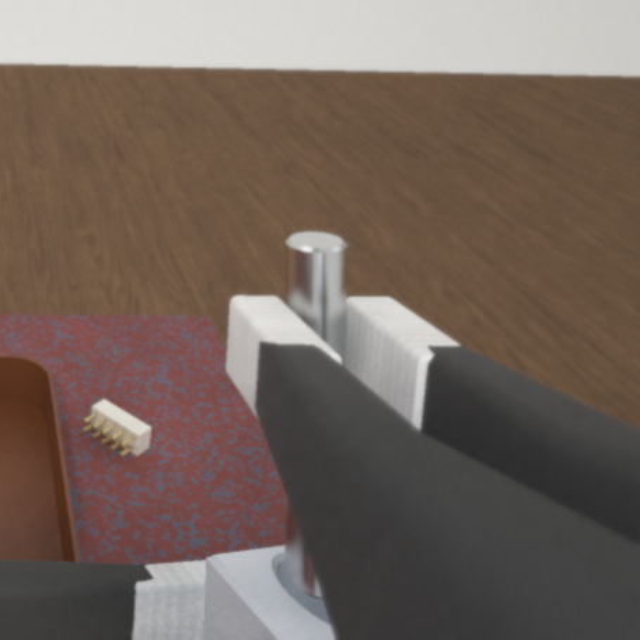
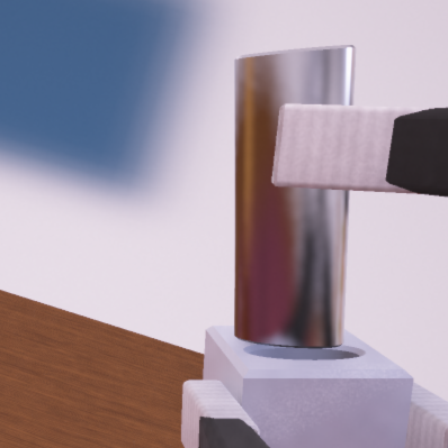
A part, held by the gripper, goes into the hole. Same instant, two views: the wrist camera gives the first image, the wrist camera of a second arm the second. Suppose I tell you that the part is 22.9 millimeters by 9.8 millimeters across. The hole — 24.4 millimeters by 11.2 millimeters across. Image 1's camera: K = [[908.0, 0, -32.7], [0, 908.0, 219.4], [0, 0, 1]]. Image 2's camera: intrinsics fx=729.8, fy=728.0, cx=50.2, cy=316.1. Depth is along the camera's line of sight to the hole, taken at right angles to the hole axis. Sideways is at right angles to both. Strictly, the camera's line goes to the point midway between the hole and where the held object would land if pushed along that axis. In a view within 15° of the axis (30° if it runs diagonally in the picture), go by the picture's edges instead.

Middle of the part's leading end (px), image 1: (313, 568)
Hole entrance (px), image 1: (323, 590)
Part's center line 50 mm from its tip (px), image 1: (315, 295)
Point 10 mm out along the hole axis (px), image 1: (326, 538)
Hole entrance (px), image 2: (304, 350)
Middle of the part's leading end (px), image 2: (287, 341)
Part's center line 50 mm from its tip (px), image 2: (292, 102)
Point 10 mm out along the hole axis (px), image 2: (308, 306)
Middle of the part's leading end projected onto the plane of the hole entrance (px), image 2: (286, 350)
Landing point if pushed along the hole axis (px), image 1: (313, 578)
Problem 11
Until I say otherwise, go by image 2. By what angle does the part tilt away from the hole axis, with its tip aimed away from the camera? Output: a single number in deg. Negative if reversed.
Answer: 2
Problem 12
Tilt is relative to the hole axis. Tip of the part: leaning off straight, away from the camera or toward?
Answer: Away
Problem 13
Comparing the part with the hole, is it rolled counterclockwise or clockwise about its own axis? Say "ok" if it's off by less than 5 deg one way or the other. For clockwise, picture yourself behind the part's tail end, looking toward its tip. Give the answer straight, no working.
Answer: Clockwise
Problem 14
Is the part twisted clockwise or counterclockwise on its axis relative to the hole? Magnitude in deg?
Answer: Clockwise, 28 deg
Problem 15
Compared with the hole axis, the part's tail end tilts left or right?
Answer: Left
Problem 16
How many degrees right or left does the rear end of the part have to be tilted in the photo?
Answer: 3° right.
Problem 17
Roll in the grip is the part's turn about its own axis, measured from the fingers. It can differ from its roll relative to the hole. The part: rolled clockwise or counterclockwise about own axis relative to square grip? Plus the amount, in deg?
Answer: Clockwise, 14 deg
